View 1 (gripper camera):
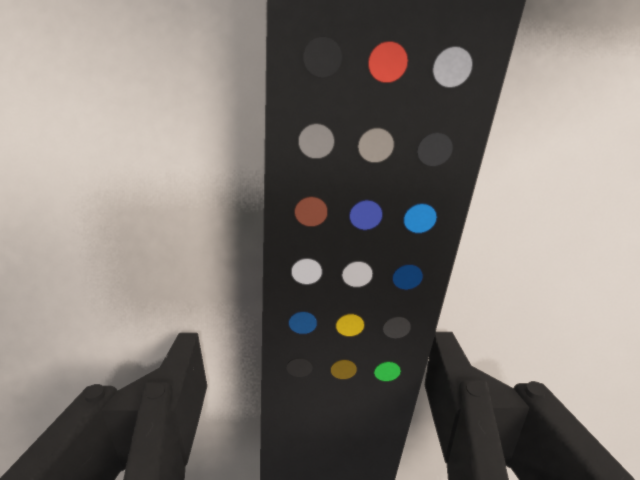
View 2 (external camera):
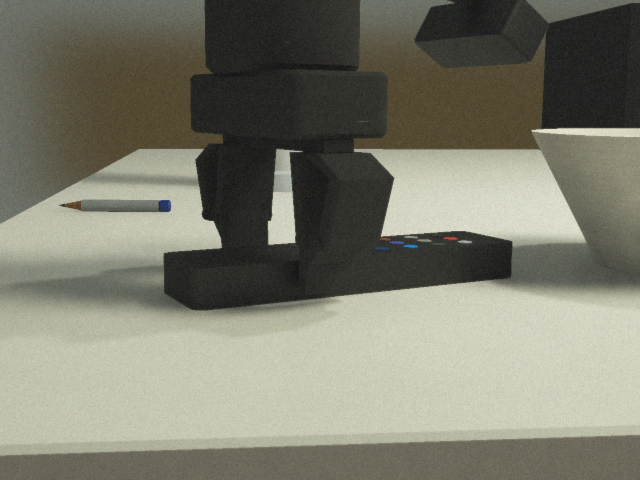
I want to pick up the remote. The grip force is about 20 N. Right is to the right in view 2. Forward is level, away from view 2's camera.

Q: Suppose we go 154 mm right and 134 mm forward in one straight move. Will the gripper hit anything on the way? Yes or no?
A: Yes
